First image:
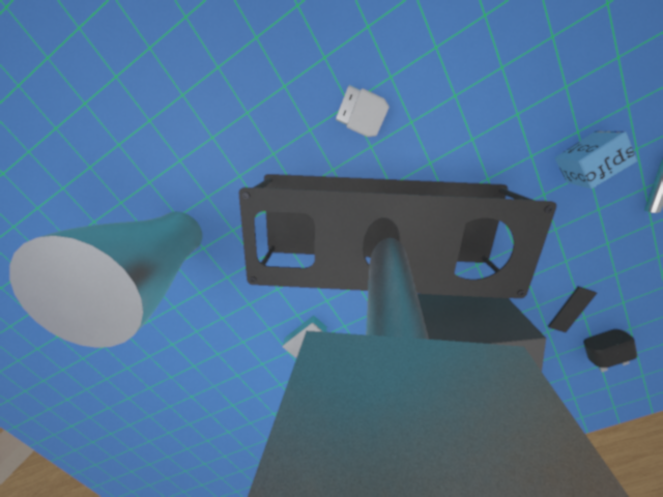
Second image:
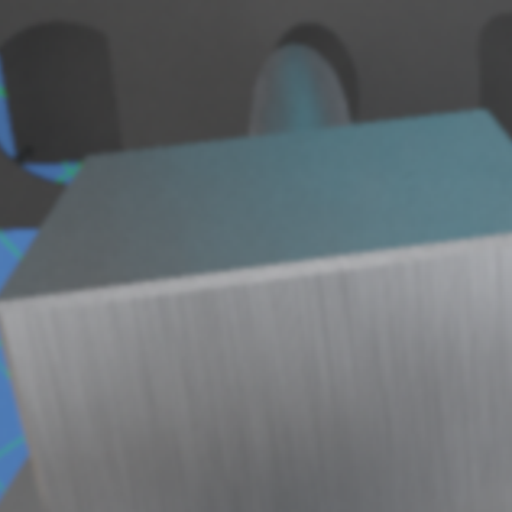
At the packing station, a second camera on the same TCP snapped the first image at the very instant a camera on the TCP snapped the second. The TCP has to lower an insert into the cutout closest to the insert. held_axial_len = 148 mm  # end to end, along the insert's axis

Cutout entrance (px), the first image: [381, 245]
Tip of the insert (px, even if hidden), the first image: [388, 266]
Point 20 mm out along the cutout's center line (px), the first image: [384, 256]
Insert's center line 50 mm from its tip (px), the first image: [392, 311]
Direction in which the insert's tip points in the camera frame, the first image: [0.12, -0.36, 0.92]
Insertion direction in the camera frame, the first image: [0.03, -0.38, 0.92]
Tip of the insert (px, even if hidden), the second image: [301, 118]
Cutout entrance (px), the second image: [312, 94]
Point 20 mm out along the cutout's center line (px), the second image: [308, 112]
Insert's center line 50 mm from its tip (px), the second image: [305, 185]
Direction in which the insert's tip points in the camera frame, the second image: [-0.14, -0.29, 0.95]
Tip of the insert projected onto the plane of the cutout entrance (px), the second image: [308, 89]
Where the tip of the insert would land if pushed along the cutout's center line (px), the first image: [382, 247]
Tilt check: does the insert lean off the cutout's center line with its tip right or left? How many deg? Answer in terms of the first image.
Right, 5°
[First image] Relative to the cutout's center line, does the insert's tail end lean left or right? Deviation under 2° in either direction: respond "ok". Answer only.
Left
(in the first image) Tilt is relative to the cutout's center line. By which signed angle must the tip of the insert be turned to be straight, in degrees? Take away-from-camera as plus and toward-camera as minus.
-3°
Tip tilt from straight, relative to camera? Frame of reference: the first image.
3° away from the camera.
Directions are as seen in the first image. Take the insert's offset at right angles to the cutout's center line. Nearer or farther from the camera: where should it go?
nearer
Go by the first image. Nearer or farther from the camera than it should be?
farther
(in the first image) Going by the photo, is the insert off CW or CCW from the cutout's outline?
It's off 3° CCW.
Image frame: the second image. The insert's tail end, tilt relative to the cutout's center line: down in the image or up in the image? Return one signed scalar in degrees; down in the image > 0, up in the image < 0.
1
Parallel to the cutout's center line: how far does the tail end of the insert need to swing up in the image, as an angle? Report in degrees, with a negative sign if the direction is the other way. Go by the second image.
1
